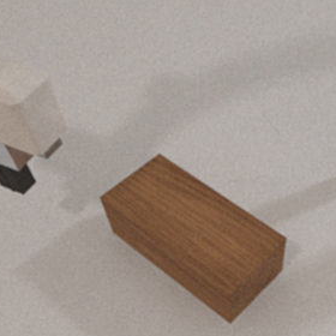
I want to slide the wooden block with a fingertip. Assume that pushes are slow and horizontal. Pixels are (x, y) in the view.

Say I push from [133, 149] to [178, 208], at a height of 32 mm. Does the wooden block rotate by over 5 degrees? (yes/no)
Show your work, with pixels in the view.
In the view, it goes mostly down.
The center of mass is at [193, 235]. Projected to the push's height, it's at [192, 226].
The push's line passes through the center of mass.
Pushing down, through the center of mass, slides it with almost no turn.
Answer: no
